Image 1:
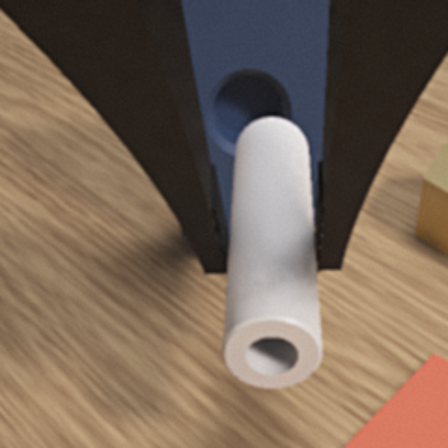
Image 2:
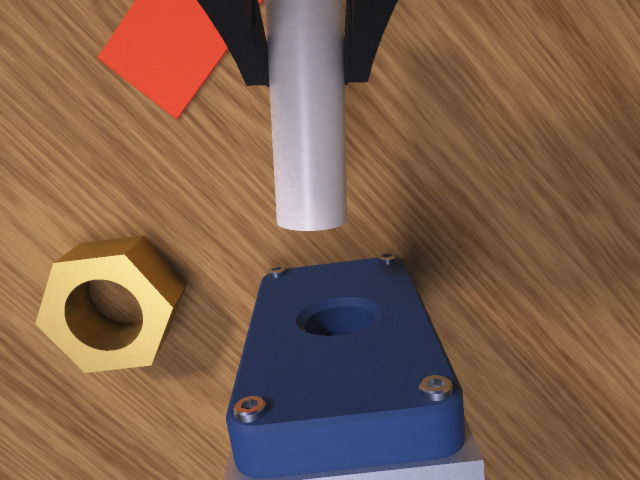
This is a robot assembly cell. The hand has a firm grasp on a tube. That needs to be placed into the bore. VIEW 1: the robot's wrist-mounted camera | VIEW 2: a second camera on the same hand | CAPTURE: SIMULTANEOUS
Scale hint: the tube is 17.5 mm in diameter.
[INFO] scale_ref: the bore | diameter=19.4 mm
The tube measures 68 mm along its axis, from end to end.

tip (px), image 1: (271, 155)
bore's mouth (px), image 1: (249, 116)
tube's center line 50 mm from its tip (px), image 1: (272, 289)
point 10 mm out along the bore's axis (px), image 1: (252, 134)
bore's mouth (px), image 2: (338, 315)
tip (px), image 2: (311, 221)
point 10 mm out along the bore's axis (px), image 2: (334, 280)
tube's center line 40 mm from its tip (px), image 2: (305, 51)
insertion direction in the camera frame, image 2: [0.13, 0.95, 0.30]
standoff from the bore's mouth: 27.9 mm
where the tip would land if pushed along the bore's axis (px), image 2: (325, 322)
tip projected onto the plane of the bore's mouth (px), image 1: (261, 102)
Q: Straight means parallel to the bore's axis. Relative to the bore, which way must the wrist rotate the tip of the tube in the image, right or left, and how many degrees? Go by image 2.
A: Right, 6 degrees
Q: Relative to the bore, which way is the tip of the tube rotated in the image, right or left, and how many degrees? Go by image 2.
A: Left, 6 degrees
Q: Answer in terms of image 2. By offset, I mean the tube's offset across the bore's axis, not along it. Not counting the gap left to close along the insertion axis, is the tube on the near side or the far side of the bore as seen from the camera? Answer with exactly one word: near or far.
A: near
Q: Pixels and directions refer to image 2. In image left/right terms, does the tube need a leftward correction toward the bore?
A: No
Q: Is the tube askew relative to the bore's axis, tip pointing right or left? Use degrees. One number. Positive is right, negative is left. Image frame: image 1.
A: 6
